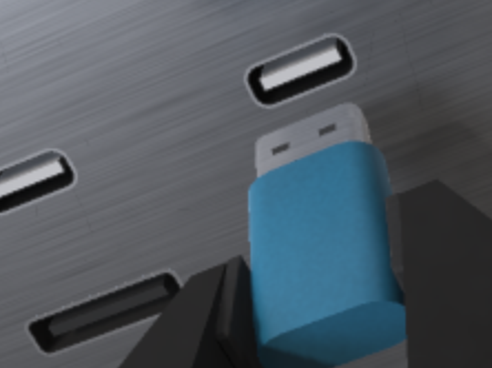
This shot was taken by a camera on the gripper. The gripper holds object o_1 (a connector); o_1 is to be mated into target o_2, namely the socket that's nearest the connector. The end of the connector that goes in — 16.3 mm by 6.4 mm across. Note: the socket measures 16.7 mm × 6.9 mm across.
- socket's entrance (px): (300, 71)
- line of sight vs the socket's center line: 21°
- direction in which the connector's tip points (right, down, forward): [-0.10, -0.61, 0.79]
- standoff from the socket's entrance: 14.3 mm
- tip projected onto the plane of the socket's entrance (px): (314, 96)
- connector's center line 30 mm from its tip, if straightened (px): (301, 244)
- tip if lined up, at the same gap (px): (295, 107)
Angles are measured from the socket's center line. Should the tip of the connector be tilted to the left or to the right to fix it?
The tip should be tilted to the right.
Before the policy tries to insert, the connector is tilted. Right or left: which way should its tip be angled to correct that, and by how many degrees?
Right, 8 degrees
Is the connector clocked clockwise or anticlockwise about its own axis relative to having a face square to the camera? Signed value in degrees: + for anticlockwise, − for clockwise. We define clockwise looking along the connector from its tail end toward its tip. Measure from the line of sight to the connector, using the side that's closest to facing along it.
20
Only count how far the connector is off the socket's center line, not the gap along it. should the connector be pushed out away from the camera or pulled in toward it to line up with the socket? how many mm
pulled in toward the camera, 3.9 mm
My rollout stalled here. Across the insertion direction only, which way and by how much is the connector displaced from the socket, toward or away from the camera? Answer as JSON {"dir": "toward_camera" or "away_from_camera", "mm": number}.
{"dir": "away_from_camera", "mm": 3.9}
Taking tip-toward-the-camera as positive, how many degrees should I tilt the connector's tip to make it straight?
-15 degrees
